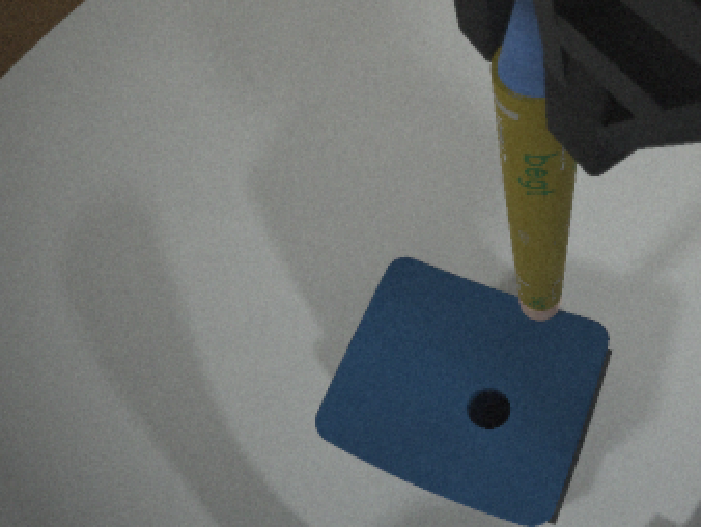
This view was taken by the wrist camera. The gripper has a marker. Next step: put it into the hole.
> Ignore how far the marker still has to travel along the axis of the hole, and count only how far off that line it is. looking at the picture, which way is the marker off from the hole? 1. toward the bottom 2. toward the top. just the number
2
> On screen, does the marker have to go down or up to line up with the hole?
Down
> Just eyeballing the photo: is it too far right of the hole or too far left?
It's too far right.
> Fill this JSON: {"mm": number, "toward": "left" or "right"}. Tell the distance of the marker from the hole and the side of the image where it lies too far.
{"mm": 14.5, "toward": "right"}
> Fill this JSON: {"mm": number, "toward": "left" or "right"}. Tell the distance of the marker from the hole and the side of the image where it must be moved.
{"mm": 14.5, "toward": "left"}
